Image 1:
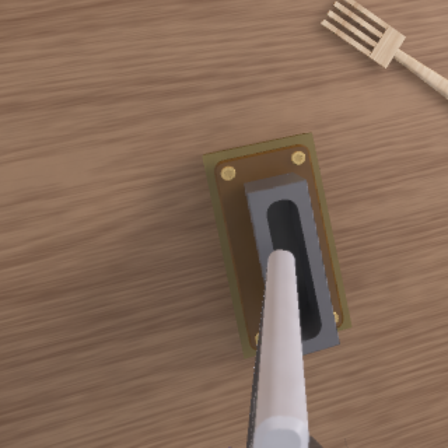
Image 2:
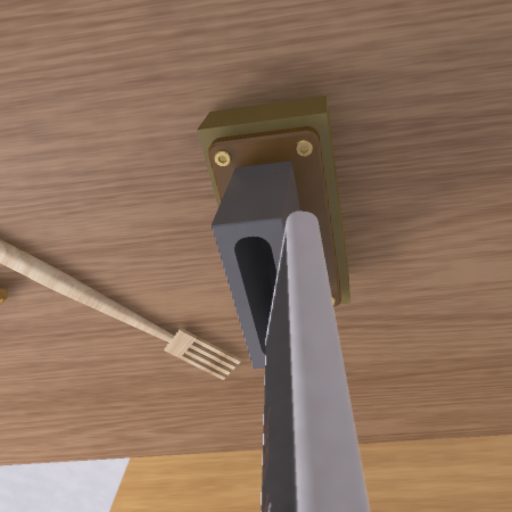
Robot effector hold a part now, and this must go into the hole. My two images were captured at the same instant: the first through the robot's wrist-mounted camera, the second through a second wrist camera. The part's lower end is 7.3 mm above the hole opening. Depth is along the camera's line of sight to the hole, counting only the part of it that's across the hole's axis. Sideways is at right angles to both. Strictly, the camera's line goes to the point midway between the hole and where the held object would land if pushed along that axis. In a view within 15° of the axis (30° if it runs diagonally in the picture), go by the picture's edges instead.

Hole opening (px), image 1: [294, 270]
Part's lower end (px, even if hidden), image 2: [290, 282]
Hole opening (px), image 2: [266, 302]
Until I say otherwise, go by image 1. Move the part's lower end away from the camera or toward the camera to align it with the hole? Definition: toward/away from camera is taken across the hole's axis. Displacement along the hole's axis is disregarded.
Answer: Toward
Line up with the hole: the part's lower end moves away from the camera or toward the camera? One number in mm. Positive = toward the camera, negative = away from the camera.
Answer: 10.6
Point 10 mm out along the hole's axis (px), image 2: [262, 324]
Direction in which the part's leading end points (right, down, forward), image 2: [-0.07, -0.47, 0.88]
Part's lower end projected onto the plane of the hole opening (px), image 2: [291, 268]
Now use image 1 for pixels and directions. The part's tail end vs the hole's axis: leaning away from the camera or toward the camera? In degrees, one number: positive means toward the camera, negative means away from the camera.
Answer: -2
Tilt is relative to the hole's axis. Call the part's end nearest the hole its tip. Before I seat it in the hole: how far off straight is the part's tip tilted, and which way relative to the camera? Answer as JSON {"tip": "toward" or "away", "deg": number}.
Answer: {"tip": "toward", "deg": 2}
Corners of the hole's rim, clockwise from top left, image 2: [231, 238], [268, 234], [295, 356], [263, 359]
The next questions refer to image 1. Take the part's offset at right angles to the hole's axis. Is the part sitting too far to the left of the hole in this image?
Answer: Yes
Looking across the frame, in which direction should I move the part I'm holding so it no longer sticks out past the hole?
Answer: To the right.
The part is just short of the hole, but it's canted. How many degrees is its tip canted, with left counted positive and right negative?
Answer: -6°
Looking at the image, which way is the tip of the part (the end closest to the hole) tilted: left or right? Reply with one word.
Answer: right
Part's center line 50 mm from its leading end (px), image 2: [297, 425]
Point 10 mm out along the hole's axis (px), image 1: [297, 277]
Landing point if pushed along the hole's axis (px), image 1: [271, 312]
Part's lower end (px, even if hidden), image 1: [273, 319]
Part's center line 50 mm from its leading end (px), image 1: [271, 399]
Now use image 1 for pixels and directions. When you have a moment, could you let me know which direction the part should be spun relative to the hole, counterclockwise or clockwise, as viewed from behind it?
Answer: Counterclockwise
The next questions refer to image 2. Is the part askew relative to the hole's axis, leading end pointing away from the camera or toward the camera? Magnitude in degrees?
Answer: Away, 5 degrees
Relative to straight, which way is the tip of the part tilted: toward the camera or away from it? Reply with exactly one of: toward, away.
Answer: away
